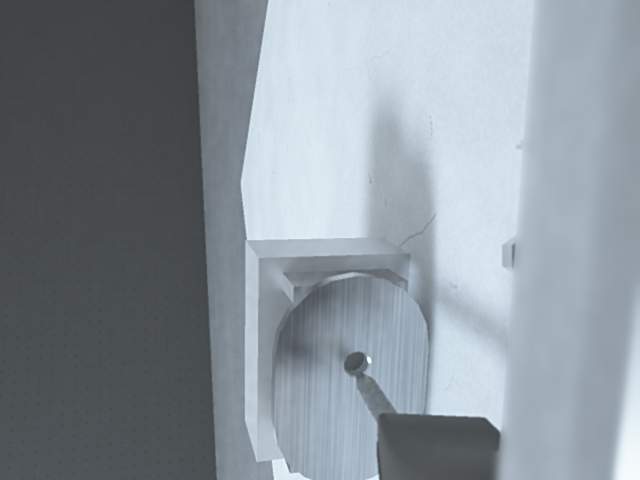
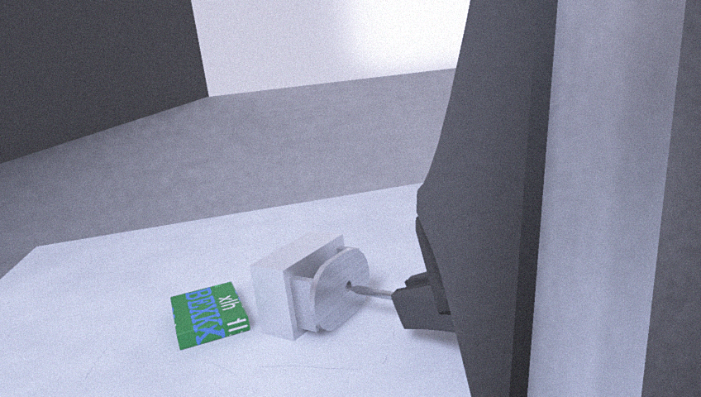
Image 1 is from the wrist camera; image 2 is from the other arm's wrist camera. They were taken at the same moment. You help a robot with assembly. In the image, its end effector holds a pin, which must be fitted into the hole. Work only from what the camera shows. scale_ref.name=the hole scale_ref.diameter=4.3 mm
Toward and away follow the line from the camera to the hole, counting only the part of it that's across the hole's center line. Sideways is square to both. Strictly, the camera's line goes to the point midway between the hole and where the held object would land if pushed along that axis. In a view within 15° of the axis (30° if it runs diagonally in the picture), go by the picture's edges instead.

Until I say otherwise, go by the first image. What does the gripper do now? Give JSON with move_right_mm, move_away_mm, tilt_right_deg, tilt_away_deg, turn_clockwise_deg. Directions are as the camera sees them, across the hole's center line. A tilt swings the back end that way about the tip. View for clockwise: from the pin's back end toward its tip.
{"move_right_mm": 0.8, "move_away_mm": -0.9, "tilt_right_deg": 3, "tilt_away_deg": -1, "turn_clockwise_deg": 0}
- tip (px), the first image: [357, 371]
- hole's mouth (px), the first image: [357, 364]
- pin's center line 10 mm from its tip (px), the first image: [376, 401]
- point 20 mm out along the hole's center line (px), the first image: [403, 421]
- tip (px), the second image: [347, 287]
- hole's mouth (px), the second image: [349, 286]
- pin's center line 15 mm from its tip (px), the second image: [378, 293]
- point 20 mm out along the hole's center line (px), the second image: [392, 294]
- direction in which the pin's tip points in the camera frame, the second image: [-0.80, -0.04, 0.59]
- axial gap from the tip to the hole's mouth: 0 mm
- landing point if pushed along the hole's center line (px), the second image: [347, 287]
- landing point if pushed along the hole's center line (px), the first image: [356, 371]
